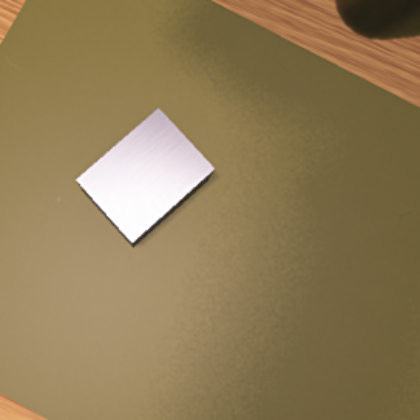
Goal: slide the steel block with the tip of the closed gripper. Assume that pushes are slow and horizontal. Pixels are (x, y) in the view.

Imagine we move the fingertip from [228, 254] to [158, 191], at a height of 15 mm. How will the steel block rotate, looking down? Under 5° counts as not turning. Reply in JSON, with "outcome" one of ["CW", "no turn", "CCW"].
{"outcome": "no turn"}
